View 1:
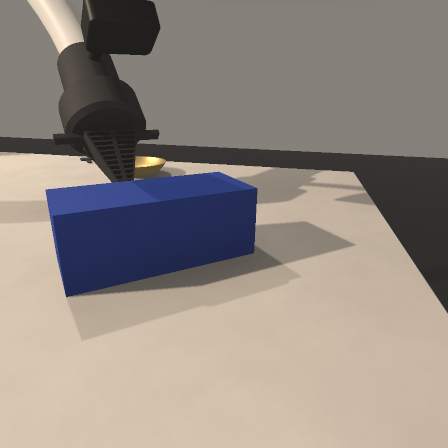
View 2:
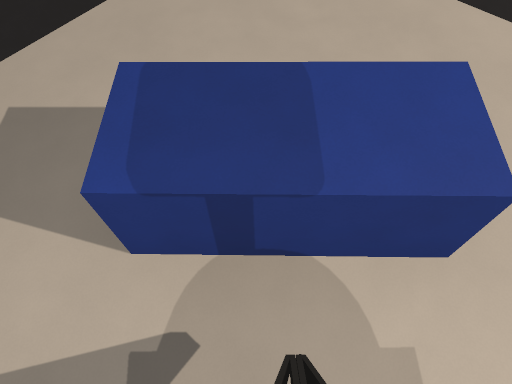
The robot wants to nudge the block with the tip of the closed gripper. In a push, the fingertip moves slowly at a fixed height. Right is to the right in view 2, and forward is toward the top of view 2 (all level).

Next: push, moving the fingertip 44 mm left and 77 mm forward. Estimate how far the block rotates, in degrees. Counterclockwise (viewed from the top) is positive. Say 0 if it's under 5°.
-24

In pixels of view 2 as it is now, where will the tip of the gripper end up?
(179, 160)

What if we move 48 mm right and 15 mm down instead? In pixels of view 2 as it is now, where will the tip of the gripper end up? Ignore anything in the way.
(431, 366)

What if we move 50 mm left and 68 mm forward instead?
(164, 179)
